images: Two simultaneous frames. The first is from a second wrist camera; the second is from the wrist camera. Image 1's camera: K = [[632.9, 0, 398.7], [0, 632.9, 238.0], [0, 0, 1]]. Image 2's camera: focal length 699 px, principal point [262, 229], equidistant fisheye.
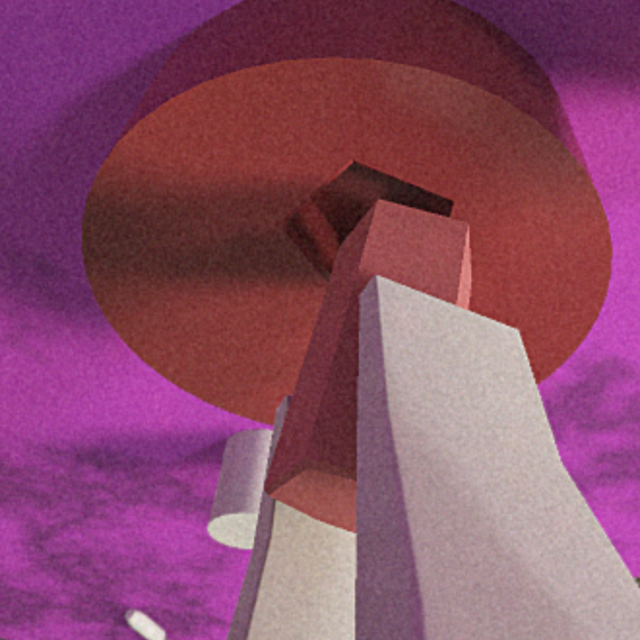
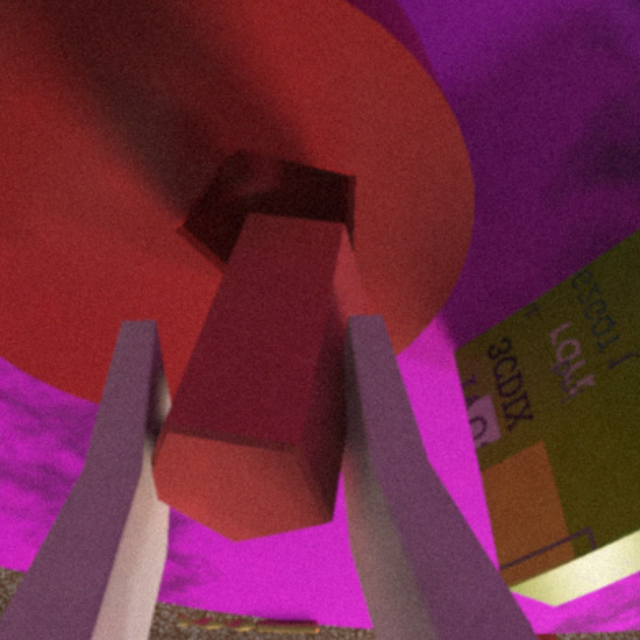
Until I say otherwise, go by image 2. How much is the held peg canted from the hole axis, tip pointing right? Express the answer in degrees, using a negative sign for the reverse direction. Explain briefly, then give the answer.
Tip at [294, 268]
30 mm back along its center line: [254, 414]
If it were straight, that would be at [301, 432]
The difference has a component of 46.6 px left
At about 8.19 px/mm, that's 46.6 / 8.19 = 5.7 mm
Its tail end leans asin(5.7 / 30) = 11° that way, so its tip points right
So: 11

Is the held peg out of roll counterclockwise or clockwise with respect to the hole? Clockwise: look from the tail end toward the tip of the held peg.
counterclockwise

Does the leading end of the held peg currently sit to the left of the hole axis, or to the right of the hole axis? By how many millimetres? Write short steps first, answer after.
Tip at [294, 268], hole at [272, 225]
Gap along the axis ≈ 3.2 mm
Pushed straight in, it lands at [294, 254]
Its miss has a component of 20.5 px right
Scale that way ≈ 6.5 px/mm
Offset = 20.5 / 6.5 = 3.2 mm
So: 3.2 mm right

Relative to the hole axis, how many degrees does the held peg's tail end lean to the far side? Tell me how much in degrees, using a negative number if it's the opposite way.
-6

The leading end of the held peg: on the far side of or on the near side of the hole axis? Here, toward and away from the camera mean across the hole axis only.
far side

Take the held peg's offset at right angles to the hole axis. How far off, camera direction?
5.9 mm too far from the camera.
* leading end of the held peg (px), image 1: [411, 246]
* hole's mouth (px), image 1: [370, 234]
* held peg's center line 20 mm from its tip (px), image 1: [388, 351]
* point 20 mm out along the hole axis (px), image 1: [366, 326]
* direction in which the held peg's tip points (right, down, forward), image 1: [0.17, -0.74, 0.65]
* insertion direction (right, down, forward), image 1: [0.00, -0.66, 0.75]
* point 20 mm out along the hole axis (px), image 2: [273, 323]
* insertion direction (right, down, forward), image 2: [0.01, -0.64, 0.77]
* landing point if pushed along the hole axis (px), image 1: [410, 234]

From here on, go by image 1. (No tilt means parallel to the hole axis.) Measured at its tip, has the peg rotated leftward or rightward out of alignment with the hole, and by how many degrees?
Rightward, 10°
